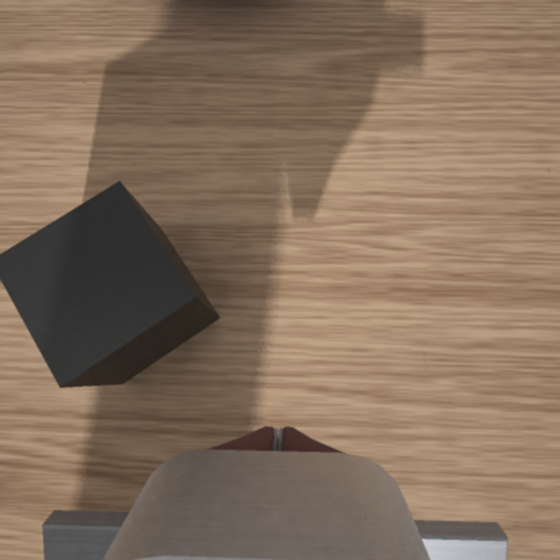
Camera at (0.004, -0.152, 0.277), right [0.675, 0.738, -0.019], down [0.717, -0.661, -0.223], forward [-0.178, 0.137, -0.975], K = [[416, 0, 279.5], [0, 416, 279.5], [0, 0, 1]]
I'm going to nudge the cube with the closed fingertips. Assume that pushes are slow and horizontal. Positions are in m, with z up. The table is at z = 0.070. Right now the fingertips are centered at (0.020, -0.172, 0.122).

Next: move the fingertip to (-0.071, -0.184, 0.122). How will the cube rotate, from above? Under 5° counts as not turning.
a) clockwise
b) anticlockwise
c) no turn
c

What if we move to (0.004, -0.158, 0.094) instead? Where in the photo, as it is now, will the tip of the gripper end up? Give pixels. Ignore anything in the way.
(279, 385)

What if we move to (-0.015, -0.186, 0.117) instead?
(185, 400)

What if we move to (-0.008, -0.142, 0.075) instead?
(287, 341)

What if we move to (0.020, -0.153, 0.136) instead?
(320, 413)

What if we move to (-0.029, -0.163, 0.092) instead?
(220, 335)

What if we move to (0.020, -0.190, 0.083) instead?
(248, 463)

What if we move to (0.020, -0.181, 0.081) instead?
(264, 447)
